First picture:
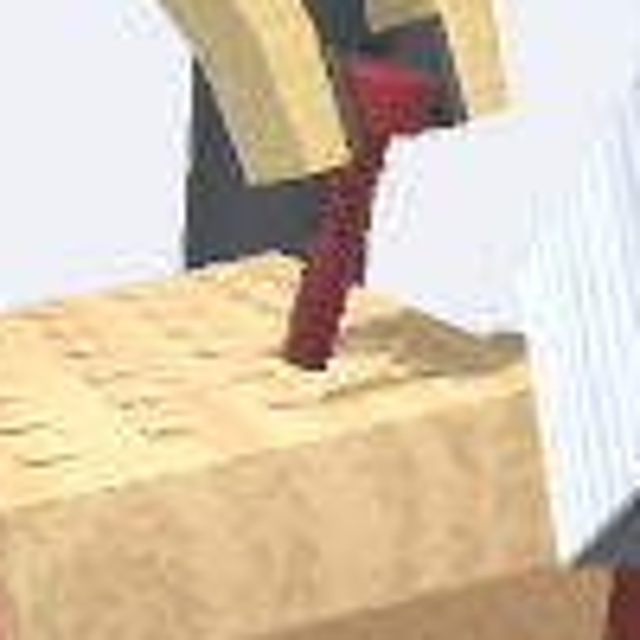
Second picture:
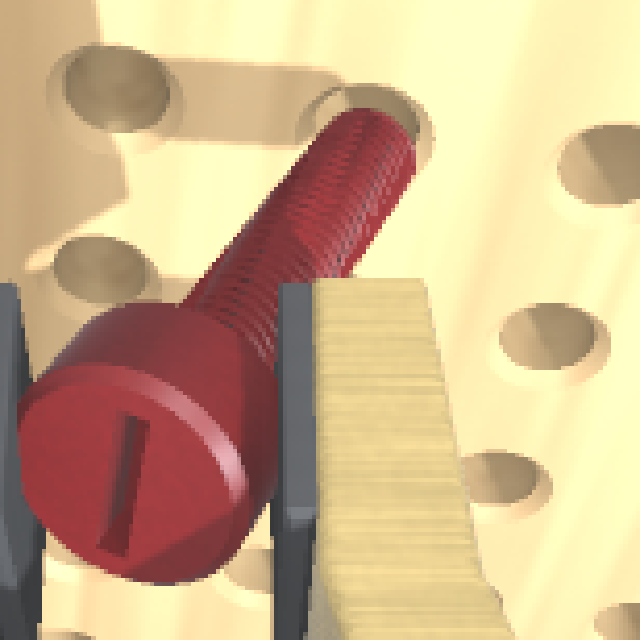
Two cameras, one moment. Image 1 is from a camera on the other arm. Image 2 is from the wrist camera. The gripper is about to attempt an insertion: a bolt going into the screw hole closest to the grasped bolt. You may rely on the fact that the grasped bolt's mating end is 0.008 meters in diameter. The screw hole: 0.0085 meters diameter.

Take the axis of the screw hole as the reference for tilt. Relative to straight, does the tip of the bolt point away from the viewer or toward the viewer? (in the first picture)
away
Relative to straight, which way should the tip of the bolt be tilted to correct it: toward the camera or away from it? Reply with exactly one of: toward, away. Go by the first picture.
toward
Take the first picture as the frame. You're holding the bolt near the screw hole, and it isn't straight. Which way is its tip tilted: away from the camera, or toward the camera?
away
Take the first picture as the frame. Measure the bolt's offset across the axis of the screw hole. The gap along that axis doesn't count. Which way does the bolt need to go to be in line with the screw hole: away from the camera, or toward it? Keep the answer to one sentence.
It needs to go away from the camera.
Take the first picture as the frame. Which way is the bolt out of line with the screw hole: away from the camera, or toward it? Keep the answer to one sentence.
It is out of line toward the camera.
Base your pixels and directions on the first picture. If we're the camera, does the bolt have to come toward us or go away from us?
away from us
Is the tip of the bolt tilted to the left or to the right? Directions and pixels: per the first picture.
The tip is tilted to the left.
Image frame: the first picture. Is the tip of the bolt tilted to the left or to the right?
The tip is tilted to the left.
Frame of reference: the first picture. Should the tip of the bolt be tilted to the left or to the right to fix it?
The tip should be tilted to the right.
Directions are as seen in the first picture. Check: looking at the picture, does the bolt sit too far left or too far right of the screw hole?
Too far right
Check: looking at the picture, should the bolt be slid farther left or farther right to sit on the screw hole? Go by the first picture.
Farther left
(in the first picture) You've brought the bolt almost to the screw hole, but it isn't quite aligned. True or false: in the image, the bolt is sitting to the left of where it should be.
False
